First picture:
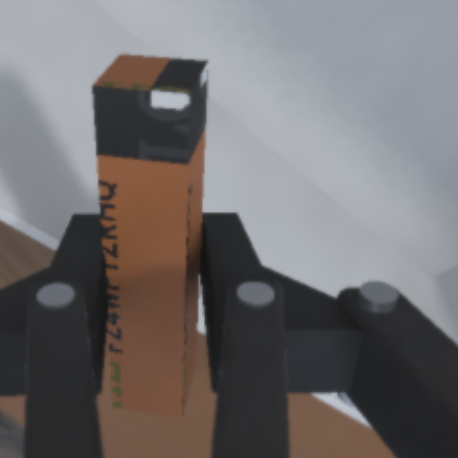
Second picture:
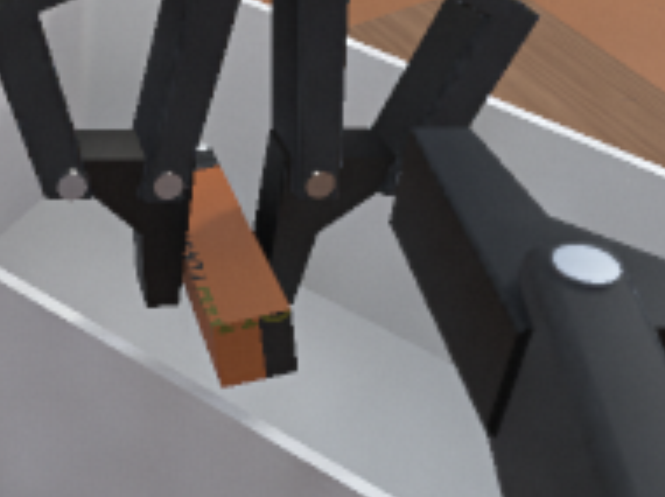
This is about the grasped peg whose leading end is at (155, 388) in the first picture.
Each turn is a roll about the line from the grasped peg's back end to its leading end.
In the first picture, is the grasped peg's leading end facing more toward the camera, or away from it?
Away

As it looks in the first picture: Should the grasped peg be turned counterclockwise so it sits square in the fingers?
Yes

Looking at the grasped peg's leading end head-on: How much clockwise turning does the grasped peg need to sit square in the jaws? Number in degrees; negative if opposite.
14

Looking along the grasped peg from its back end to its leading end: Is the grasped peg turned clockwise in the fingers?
Yes
